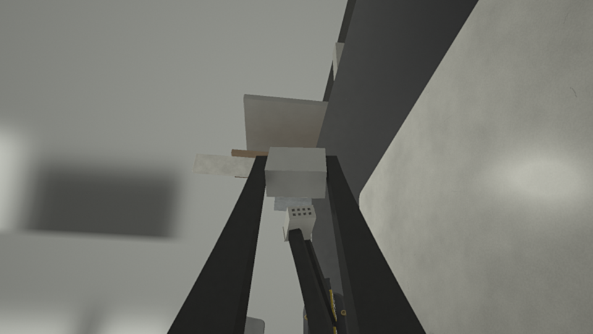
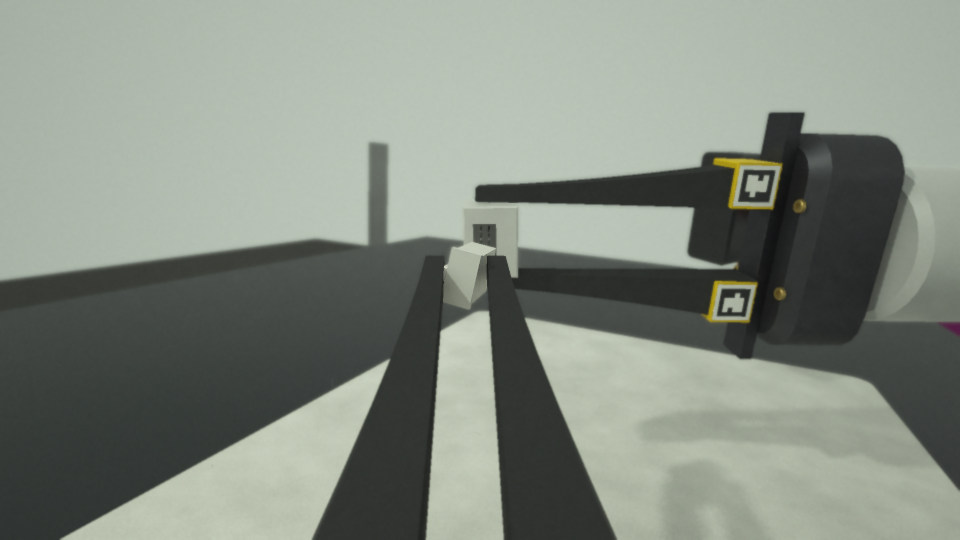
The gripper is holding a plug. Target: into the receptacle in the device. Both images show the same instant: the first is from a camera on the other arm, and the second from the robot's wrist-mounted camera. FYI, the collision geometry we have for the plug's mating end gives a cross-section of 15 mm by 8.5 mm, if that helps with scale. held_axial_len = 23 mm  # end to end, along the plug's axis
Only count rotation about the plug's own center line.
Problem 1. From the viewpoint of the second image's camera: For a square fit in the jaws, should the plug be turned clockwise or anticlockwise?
Anticlockwise

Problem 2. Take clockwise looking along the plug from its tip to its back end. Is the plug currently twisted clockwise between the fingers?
No

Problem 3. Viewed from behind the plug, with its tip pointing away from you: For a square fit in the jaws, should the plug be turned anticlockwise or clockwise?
Anticlockwise

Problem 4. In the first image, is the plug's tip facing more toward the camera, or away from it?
Toward

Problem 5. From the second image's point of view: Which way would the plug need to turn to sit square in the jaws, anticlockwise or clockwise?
Anticlockwise
